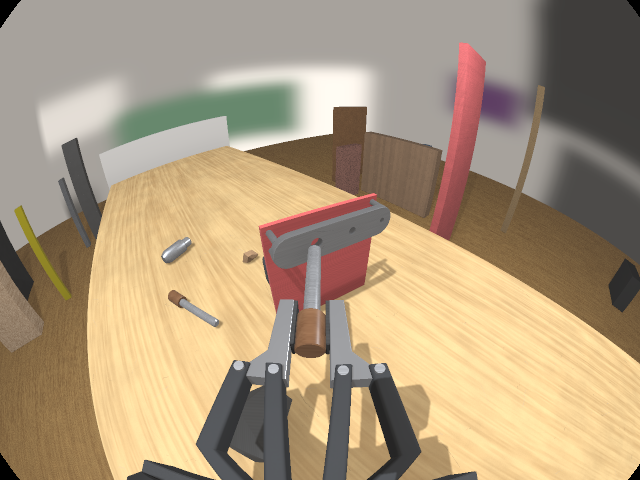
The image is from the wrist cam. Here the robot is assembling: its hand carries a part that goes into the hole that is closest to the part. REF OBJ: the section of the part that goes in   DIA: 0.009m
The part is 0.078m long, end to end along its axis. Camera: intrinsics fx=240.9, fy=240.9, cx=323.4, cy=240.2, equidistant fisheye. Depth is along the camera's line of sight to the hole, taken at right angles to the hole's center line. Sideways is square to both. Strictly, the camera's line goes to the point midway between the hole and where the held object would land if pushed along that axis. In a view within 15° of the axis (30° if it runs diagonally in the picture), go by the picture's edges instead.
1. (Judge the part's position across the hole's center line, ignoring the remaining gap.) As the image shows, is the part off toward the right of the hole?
No

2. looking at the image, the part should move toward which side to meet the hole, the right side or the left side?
the right side

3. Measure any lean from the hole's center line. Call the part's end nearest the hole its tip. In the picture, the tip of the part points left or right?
right

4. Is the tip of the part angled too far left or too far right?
Too far right

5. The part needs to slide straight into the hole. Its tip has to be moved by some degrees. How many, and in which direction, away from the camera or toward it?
19 degrees, toward the camera.

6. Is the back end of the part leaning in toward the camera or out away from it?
toward
